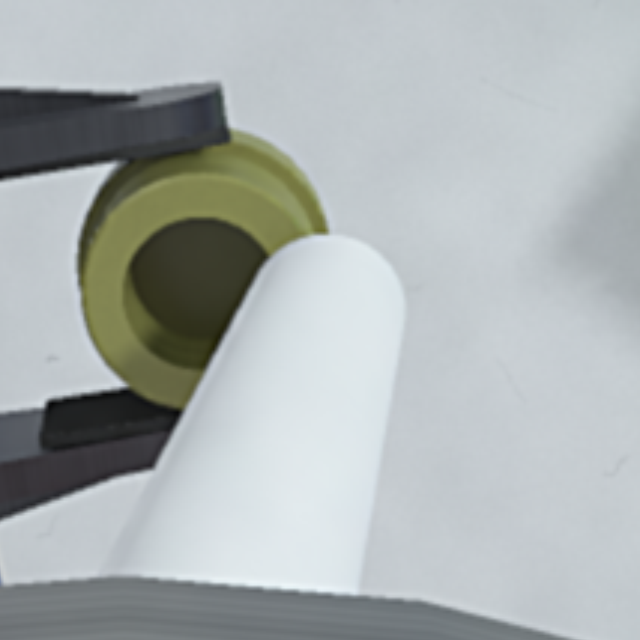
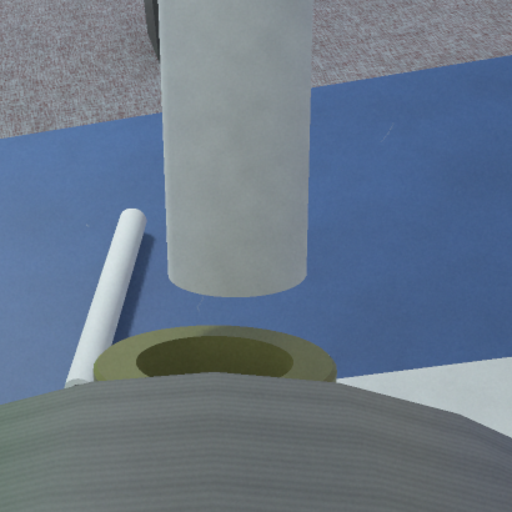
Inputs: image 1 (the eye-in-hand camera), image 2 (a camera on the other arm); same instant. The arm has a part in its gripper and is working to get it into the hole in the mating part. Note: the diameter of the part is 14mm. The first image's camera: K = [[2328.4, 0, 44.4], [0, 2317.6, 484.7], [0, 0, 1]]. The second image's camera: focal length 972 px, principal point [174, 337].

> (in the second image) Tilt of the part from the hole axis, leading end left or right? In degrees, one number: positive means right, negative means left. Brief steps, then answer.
Leading end at [237, 272]
20 mm back along its center line: [235, 69]
If it were straight, that would be at [239, 67]
The difference has a component of 3.5 px left
At about 10.67 px/mm, that's 3.5 / 10.67 = 0.3 mm
Its back end leans asin(0.3 / 20) = 1° that way, so its leading end points right
Final answer: 1
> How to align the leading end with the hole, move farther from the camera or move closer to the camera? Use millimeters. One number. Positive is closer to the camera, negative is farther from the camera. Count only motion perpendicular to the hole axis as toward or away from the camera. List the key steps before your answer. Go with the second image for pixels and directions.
Leading end at [237, 272], hole at [214, 360]
Gap along the axis ≈ 5.5 mm
Pushed straight in, it lands at [236, 324]
Its miss has a component of 36.3 px farther from the camera
Scale that way ≈ 3.24 px/mm
Offset = 36.3 / 3.24 = 11.2 mm
Final answer: 11.2
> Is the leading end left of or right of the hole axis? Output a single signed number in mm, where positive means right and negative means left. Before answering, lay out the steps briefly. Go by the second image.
Leading end at [237, 272], hole at [214, 360]
Gap along the axis ≈ 5.5 mm
Pushed straight in, it lands at [236, 324]
Its miss has a component of 21.8 px right
Scale that way ≈ 10.27 px/mm
Offset = 21.8 / 10.27 = 2.1 mm
Final answer: 2.1
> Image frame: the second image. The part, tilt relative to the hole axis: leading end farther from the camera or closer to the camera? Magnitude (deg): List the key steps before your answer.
If it were straight, the part would be seen about 76° from end-on
It's seen about 70° from end-on
Its back end leans 76 - 70 = 6° closer to the camera, so its leading end points farther from the camera
Final answer: 6 degrees farther
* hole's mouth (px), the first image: [200, 294]
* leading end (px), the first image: [326, 311]
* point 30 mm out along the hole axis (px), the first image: [192, 363]
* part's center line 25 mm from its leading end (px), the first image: [306, 370]
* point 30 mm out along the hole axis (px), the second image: [215, 17]
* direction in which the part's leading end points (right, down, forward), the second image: [0.03, 0.92, 0.40]
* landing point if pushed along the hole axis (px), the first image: [324, 299]
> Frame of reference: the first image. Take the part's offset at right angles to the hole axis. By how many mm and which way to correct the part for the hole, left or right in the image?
11.4 mm left
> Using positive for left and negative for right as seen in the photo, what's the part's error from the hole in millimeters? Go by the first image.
-11.4 mm
